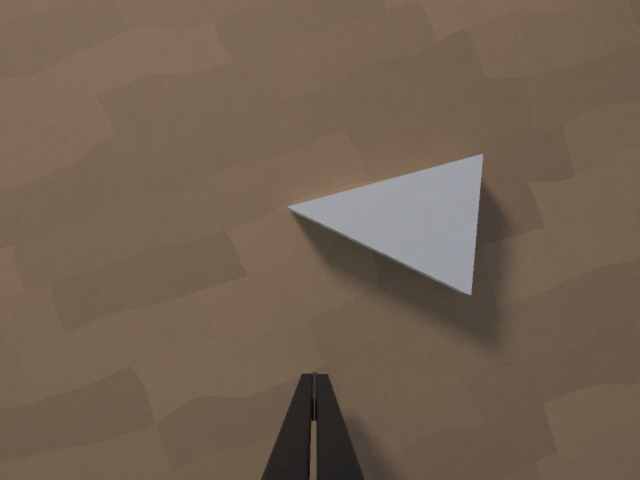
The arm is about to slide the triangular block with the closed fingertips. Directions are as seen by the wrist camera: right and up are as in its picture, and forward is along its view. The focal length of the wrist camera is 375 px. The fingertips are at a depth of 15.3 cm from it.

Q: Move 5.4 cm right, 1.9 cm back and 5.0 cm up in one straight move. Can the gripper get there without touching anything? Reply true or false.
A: true
